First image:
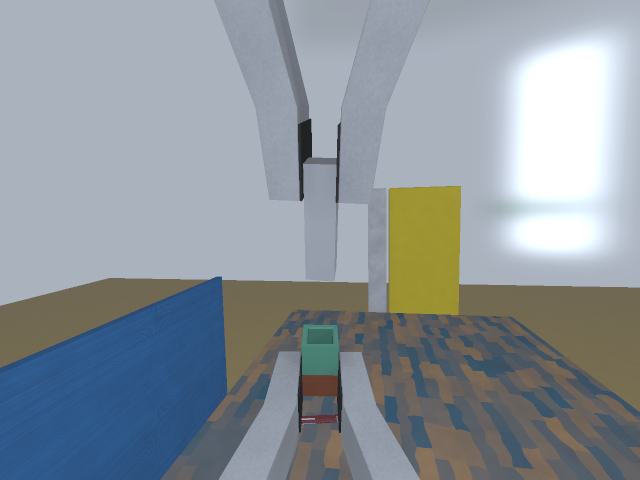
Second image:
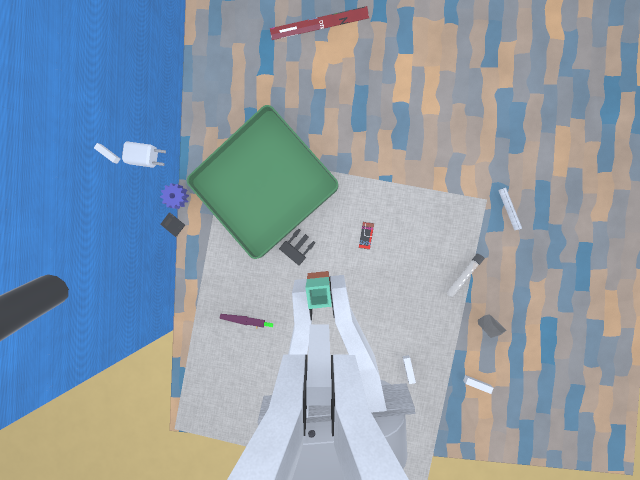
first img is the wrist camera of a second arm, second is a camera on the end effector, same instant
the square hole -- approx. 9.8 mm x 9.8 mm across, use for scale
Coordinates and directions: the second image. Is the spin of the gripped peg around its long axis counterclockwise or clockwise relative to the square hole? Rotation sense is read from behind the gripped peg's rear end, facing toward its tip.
clockwise
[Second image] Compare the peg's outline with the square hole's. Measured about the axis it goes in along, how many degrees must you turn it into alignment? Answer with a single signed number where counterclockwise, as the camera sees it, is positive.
+7 degrees
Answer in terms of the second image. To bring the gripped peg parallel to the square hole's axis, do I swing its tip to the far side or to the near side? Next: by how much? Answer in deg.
far side, 7°
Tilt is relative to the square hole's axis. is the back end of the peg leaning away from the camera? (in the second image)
yes
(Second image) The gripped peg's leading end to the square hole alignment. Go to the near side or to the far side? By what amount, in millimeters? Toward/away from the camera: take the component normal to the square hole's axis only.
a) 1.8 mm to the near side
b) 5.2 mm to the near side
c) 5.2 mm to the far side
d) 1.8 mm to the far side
b
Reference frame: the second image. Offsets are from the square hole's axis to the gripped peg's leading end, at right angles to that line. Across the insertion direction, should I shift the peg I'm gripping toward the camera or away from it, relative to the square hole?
I should shift it toward the camera.
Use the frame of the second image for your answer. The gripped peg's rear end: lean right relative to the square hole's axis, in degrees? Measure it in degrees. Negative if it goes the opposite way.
+1
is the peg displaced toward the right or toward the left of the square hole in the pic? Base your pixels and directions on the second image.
toward the right
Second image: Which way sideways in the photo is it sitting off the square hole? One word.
right
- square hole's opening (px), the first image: (320, 335)
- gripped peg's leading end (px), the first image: (321, 272)
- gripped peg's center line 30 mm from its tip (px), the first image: (322, 188)
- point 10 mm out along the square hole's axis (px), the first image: (320, 312)
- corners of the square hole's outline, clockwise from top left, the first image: (308, 327), (332, 327), (333, 343), (307, 343)
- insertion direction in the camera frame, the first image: [0.00, 0.95, 0.32]
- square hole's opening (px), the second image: (318, 297)
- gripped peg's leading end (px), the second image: (319, 332)
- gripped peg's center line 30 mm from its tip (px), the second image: (319, 379)
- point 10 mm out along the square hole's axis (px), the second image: (318, 305)
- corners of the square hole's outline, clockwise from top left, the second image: (309, 290), (325, 288), (327, 304), (311, 305)
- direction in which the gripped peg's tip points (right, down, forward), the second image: [0.00, -0.37, 0.93]
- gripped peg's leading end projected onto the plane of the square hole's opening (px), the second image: (320, 305)
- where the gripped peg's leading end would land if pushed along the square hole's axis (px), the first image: (321, 343)
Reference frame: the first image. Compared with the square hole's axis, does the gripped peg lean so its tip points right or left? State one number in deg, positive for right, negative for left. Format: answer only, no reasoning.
0
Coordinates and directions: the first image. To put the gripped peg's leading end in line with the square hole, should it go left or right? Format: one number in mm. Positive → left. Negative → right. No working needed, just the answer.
+0.4
